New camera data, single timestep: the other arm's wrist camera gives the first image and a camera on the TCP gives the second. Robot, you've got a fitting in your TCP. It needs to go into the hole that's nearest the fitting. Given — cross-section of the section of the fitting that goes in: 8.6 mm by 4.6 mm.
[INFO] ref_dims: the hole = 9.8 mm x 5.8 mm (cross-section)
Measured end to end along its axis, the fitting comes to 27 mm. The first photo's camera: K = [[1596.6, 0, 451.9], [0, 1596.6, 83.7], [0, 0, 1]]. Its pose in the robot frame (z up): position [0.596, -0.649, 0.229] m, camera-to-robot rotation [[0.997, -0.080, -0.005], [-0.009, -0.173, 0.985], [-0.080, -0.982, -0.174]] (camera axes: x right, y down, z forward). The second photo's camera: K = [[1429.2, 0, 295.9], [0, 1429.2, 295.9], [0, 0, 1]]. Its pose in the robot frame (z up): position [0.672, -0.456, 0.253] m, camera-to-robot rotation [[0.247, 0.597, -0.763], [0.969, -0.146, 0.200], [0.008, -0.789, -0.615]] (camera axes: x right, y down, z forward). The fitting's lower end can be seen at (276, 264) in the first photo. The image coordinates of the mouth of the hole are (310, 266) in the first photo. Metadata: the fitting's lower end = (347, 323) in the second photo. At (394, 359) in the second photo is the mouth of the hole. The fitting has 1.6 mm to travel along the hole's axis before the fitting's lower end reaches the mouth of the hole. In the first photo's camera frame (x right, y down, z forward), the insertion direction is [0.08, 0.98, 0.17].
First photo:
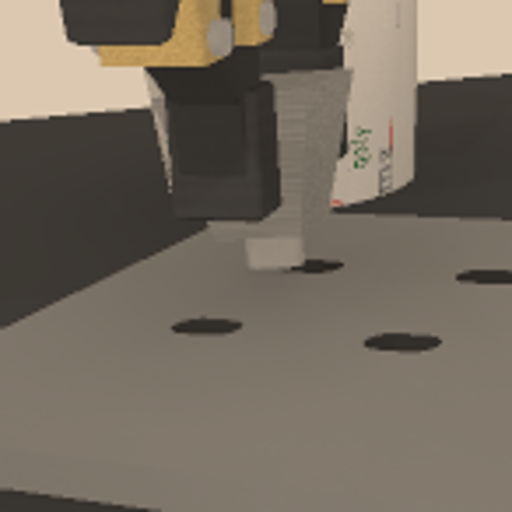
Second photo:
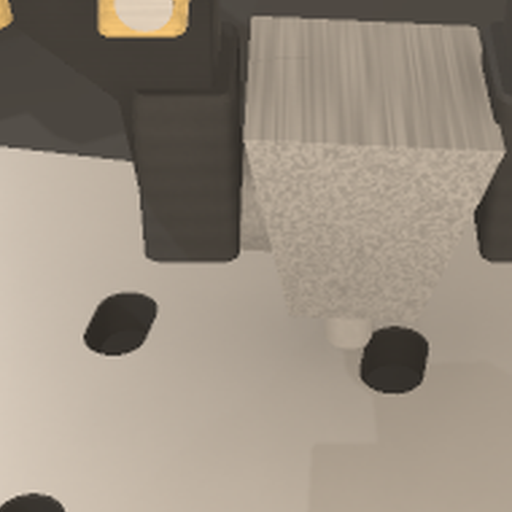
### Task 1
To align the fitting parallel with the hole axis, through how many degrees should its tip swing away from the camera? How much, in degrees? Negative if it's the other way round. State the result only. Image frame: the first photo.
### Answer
3
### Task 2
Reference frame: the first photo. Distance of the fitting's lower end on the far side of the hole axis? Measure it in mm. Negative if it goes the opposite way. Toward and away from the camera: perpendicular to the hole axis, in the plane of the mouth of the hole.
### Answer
-3.0
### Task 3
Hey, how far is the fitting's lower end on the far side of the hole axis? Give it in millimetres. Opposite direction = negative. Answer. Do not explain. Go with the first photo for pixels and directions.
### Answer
-3.0
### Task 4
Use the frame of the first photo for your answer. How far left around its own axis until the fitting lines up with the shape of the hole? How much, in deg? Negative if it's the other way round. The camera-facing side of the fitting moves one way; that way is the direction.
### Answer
11
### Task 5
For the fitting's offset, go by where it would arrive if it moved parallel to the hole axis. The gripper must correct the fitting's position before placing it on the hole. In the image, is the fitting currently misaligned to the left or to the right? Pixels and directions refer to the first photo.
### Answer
To the left
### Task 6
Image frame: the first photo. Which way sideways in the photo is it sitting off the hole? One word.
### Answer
left
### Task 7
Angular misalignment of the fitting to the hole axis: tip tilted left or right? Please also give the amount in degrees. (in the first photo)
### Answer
Right, 1°
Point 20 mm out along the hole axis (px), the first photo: (297, 135)
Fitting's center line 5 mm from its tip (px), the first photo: (272, 231)
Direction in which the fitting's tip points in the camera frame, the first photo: [0.10, 0.99, 0.12]
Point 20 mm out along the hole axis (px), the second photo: (405, 187)
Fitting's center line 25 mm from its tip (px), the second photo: (367, 98)
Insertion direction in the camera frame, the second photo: [-0.01, 0.79, 0.61]
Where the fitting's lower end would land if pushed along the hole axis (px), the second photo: (346, 336)
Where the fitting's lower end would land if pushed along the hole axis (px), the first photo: (277, 275)
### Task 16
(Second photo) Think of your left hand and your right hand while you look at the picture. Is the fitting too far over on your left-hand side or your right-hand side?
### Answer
It's too far over on the left-hand side.
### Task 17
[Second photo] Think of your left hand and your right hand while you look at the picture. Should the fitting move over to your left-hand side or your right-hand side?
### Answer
It should move over to the right-hand side.
